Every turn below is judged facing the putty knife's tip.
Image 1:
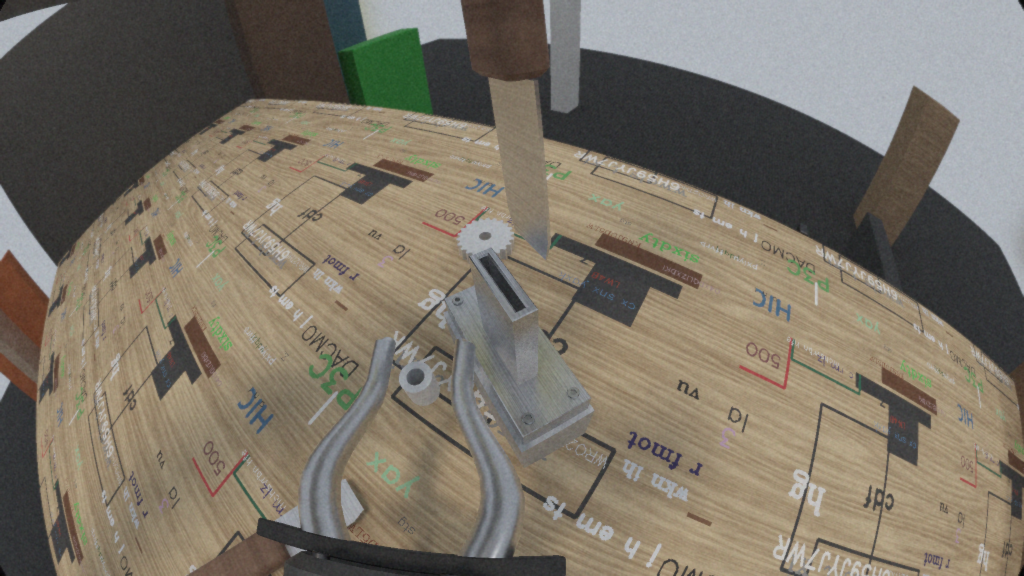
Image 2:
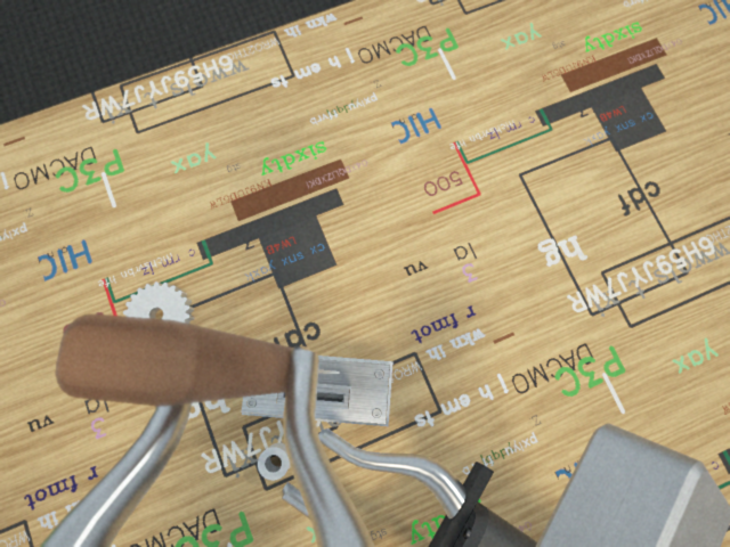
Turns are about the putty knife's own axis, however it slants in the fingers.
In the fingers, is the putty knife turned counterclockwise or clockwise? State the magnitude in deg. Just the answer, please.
counterclockwise, 5.1°
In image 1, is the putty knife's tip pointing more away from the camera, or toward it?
away
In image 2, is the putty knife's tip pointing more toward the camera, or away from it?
away
